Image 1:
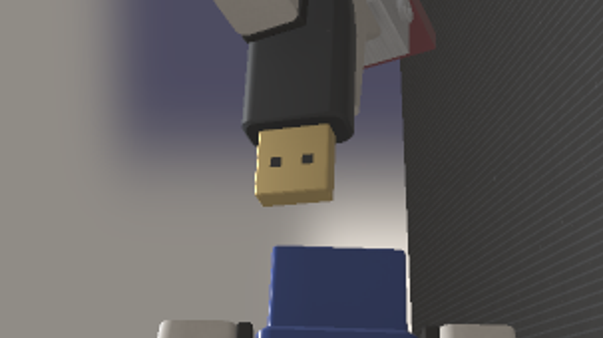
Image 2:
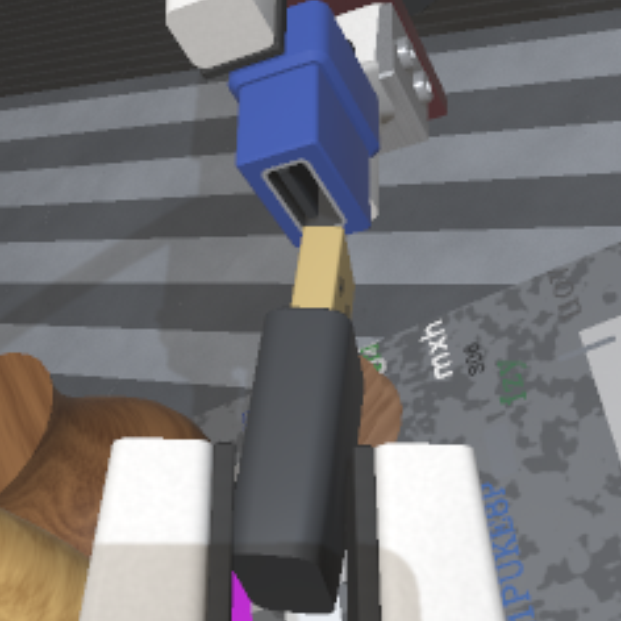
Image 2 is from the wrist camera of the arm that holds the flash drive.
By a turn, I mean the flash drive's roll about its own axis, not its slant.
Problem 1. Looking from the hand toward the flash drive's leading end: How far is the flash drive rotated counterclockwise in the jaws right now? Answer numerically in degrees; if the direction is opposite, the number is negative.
10.9
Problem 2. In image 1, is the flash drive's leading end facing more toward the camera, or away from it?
Toward
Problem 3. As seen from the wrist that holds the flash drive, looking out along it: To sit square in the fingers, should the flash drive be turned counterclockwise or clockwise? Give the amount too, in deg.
10.9° clockwise
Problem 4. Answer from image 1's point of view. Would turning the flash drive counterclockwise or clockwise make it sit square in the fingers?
Counterclockwise
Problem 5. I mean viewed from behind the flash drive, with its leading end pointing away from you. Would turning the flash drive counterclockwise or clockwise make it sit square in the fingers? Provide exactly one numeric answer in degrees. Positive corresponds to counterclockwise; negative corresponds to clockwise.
-10.9
